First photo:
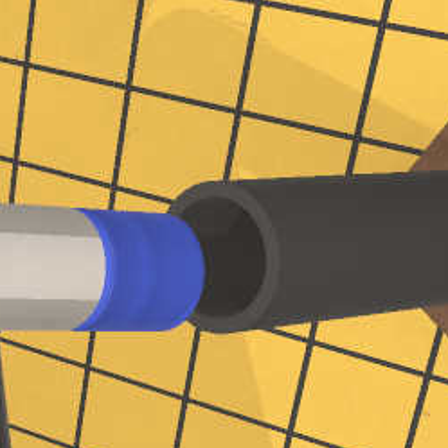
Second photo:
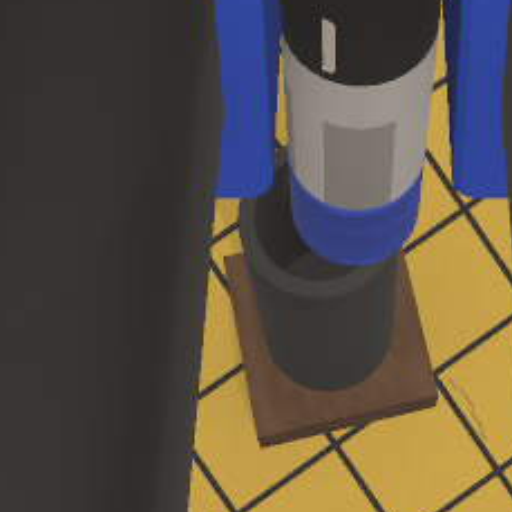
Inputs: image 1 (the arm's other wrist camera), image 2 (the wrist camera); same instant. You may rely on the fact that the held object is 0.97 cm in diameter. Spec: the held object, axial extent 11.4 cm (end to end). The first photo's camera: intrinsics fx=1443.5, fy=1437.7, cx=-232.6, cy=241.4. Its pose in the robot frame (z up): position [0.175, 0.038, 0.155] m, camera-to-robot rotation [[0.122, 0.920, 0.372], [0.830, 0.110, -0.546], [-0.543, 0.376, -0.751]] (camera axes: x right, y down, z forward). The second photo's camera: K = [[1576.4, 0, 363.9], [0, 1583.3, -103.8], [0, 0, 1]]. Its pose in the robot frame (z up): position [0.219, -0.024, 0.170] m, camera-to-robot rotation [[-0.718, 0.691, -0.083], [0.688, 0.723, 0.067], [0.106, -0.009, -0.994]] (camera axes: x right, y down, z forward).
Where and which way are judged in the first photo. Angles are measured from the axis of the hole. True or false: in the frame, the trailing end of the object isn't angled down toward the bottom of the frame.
True
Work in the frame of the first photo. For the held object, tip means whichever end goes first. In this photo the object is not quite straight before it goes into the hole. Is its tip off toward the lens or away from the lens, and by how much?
Toward the lens, 2°
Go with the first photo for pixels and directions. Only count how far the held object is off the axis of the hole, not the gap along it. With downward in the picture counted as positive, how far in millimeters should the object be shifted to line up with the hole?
-1 mm
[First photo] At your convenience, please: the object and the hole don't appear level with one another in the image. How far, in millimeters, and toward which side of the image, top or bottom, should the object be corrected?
Toward the top, 1 mm
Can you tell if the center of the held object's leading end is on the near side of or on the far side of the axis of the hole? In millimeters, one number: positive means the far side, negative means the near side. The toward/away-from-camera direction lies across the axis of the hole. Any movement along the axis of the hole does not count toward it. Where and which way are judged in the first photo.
-4
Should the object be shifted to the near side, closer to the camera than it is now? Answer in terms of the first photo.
No
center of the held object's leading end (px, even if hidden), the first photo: (167, 272)
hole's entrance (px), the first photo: (215, 257)
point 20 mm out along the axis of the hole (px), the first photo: (48, 272)
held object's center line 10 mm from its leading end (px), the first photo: (75, 269)
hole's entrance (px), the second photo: (319, 215)
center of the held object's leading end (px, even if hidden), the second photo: (355, 209)
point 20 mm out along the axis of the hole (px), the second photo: (312, 133)
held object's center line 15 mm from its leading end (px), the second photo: (357, 123)
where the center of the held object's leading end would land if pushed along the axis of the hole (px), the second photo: (355, 247)
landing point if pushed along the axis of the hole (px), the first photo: (252, 264)
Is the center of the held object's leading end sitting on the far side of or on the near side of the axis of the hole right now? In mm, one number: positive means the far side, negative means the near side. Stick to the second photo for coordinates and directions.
-3
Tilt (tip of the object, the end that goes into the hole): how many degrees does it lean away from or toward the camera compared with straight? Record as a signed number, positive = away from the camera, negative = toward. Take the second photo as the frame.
-6°
